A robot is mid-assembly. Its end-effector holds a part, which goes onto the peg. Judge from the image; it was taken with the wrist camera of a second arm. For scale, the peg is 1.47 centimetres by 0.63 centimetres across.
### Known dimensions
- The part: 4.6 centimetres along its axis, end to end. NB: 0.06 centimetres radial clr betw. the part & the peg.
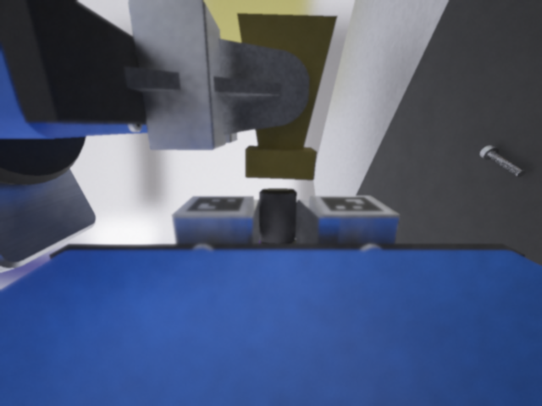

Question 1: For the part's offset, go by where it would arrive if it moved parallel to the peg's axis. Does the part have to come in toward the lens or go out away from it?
out
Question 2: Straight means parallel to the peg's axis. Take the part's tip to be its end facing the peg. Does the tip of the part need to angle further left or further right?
Further right
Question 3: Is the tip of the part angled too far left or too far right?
Too far left
